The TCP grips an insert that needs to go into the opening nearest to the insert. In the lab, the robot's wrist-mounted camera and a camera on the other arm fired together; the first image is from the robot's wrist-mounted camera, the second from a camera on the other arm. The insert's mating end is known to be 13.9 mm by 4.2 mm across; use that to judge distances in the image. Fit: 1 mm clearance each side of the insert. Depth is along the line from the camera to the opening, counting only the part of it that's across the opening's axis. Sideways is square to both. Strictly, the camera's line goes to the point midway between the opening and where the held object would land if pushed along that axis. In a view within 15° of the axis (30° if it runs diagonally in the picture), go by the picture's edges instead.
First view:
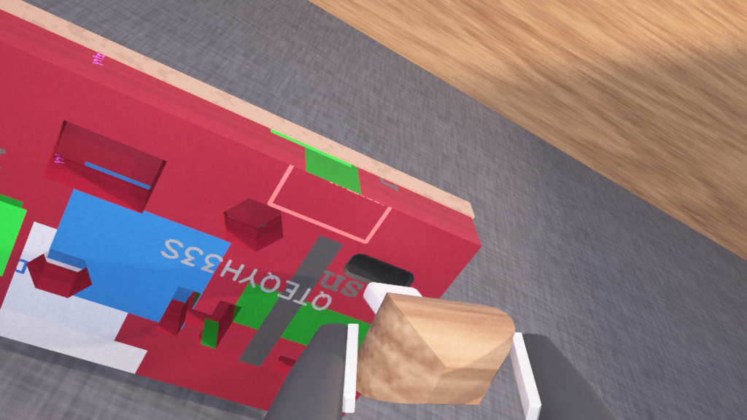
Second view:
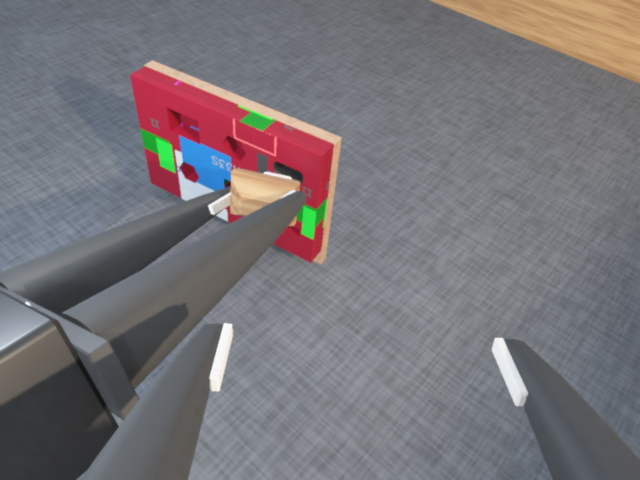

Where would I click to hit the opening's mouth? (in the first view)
(379,274)
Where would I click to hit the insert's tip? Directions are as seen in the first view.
(389,292)
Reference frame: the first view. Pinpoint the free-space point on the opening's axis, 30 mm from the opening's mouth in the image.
(393,371)
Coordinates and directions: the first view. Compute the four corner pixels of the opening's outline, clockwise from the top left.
(356,254), (414,276), (400,293), (343,272)
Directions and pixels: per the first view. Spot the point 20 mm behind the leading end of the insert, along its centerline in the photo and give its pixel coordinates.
(433,348)
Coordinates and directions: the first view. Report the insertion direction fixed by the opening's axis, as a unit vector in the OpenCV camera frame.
[-0.10, -0.58, 0.81]
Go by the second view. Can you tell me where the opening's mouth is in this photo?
(288,172)
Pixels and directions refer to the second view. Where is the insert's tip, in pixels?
(277,178)
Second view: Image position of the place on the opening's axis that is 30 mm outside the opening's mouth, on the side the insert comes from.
(252,206)
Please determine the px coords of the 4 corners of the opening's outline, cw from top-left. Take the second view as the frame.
(274,161), (302,173), (301,183), (274,171)
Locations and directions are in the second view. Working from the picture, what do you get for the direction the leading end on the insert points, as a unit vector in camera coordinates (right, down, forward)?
[0.23, -0.51, 0.83]
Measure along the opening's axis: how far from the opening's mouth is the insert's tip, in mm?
9.2 mm
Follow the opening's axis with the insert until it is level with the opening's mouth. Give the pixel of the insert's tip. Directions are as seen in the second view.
(288,168)
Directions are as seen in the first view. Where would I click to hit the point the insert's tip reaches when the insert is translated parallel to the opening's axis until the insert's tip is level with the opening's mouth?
(385,266)
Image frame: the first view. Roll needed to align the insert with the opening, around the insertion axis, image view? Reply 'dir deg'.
cw 3
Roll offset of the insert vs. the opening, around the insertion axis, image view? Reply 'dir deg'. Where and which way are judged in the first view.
ccw 3
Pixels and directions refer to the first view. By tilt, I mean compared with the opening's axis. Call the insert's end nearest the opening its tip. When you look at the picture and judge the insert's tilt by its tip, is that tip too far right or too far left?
The tip is too far left.
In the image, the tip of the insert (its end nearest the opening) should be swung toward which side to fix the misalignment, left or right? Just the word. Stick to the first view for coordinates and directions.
right
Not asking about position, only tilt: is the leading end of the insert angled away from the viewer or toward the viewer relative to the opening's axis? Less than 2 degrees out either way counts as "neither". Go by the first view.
neither
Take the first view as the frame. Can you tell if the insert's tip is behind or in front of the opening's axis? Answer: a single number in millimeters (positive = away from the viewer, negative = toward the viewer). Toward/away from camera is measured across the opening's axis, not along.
-2.3
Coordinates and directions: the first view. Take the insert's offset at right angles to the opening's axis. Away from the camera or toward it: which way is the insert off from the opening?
toward
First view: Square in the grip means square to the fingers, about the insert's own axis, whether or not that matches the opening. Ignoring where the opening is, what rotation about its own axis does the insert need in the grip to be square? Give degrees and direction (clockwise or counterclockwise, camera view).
22° counterclockwise
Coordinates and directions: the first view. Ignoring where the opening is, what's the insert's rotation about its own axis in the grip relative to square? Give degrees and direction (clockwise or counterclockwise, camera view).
22° clockwise
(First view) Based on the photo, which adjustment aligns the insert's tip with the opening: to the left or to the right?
left
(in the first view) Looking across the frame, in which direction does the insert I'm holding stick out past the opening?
To the right.
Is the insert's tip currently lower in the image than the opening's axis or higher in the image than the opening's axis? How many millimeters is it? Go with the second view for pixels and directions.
higher, 1.5 mm
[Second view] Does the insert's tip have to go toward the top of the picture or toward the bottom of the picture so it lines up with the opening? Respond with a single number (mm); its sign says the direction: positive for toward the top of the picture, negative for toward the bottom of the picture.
-1.5
